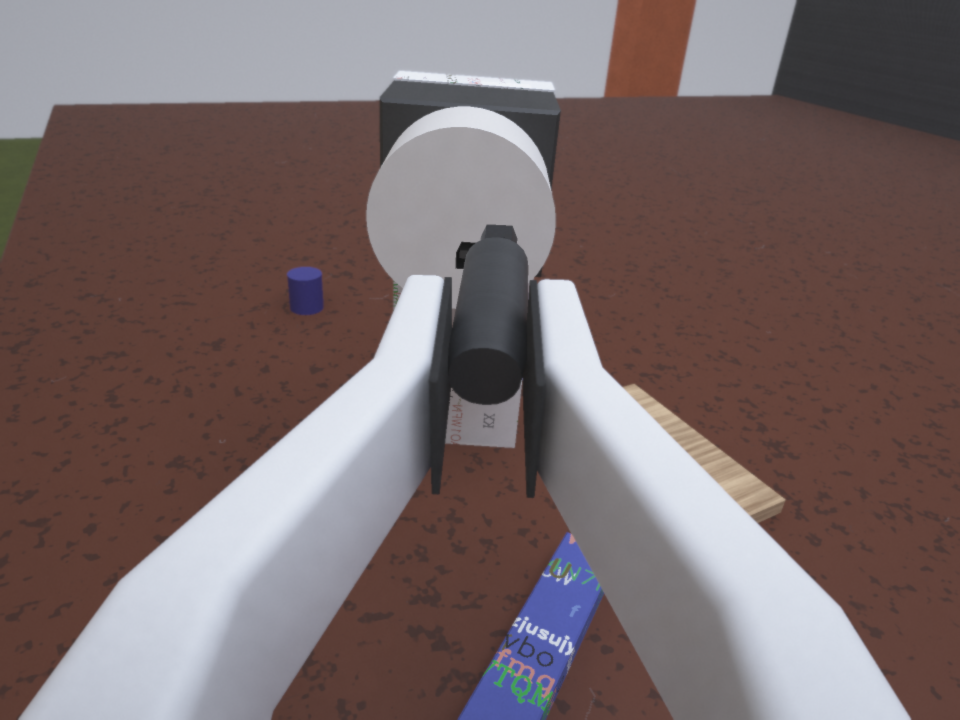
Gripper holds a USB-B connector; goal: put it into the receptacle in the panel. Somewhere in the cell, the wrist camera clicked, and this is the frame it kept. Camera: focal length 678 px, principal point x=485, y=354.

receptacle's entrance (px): x=471, y=256
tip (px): x=499, y=240
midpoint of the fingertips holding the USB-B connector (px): x=488, y=331
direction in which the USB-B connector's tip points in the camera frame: [0.06, -0.56, 0.83]
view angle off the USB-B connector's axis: 24.3°
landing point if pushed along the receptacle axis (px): x=499, y=206

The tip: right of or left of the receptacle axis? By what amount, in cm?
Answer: right, 0.62 cm

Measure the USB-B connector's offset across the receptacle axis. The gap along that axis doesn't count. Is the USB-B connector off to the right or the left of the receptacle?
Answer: It's off to the right.

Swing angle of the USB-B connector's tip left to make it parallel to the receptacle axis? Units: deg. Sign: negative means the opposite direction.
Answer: 2.1

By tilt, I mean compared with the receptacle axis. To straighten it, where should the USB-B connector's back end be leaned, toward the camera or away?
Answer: It should be leaned toward the camera.

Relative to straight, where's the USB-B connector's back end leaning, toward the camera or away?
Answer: It's leaning away from the camera.

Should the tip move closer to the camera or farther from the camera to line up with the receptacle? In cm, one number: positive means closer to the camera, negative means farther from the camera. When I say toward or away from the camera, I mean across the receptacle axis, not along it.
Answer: -1.35

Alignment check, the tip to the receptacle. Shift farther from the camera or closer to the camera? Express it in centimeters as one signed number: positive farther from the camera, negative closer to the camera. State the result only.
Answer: 1.35
